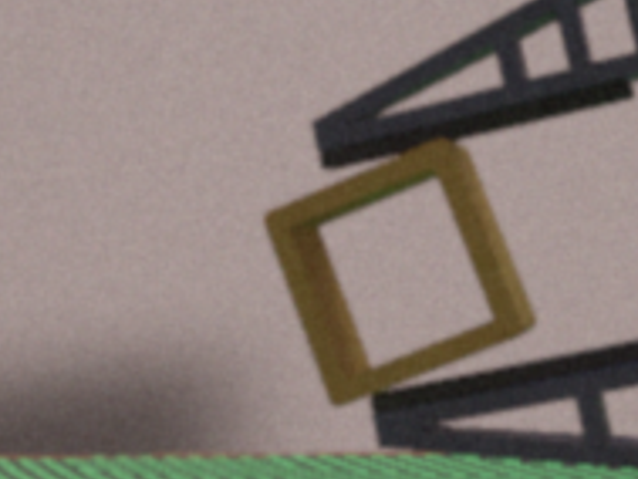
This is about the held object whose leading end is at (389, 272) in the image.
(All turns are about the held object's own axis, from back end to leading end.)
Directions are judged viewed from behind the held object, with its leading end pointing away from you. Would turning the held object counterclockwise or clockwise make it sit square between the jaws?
Counterclockwise

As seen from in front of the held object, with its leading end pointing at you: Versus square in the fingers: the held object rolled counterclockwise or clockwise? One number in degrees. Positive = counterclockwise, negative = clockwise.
9

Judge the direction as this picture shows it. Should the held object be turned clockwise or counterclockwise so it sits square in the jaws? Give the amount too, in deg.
Clockwise, 9 degrees
